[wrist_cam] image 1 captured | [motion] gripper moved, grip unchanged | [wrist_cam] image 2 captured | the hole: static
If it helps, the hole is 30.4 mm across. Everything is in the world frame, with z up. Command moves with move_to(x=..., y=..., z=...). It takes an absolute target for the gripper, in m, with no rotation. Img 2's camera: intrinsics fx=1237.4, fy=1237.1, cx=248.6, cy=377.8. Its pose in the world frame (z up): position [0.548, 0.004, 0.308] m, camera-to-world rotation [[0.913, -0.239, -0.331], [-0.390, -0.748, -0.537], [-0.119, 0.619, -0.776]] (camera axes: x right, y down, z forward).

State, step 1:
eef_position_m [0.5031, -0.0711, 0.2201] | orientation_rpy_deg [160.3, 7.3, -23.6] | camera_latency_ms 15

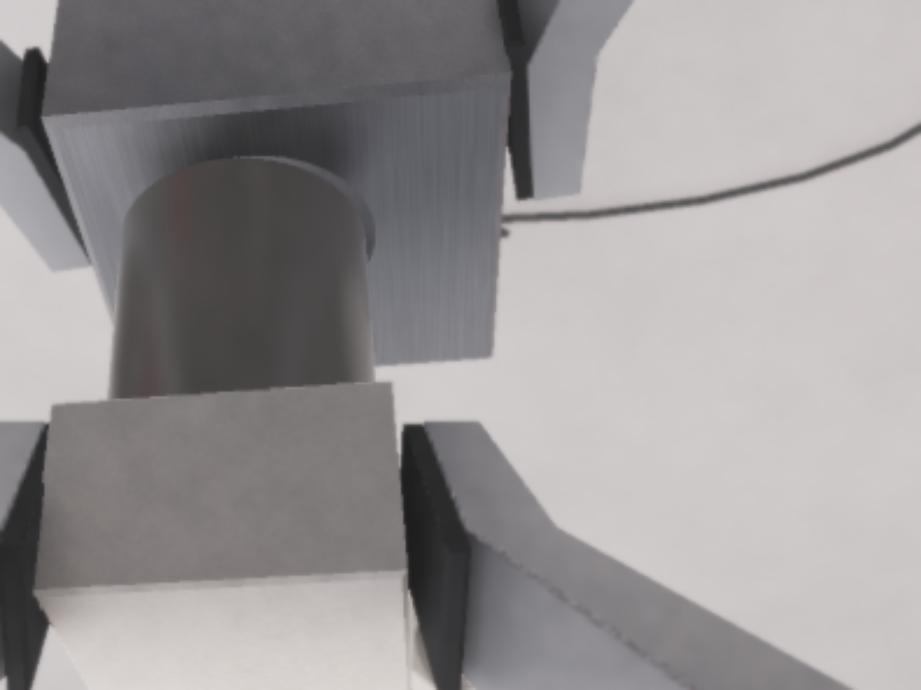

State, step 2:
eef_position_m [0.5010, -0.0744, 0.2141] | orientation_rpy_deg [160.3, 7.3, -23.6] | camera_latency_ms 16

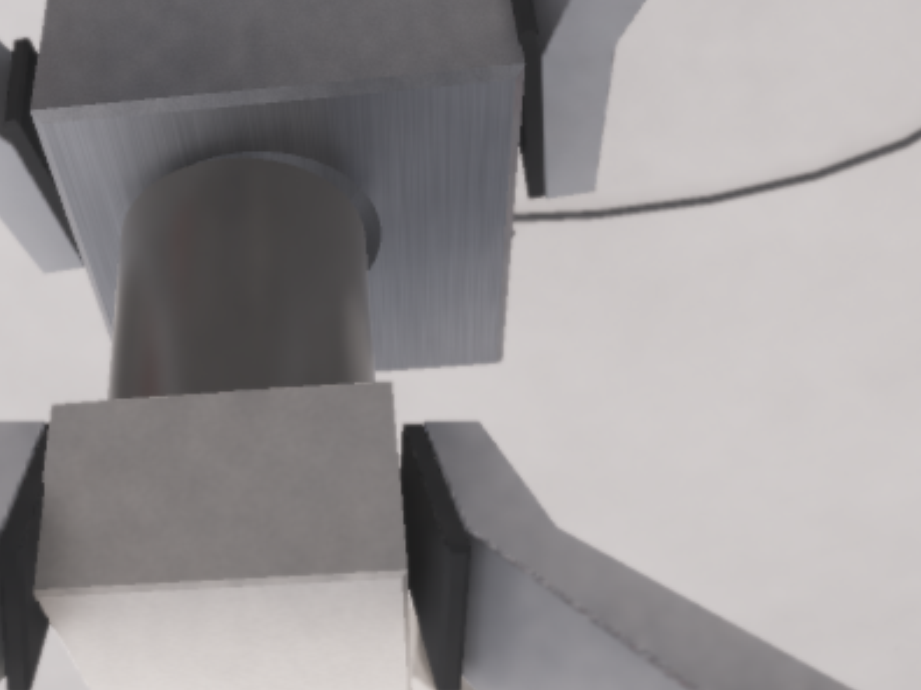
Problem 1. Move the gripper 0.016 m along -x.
move_to(x=0.4850, y=-0.0744, z=0.2141)
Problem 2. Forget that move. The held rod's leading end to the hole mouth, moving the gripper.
move_to(x=0.5017, y=-0.0770, z=0.2122)
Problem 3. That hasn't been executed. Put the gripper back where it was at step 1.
move_to(x=0.5031, y=-0.0711, z=0.2201)
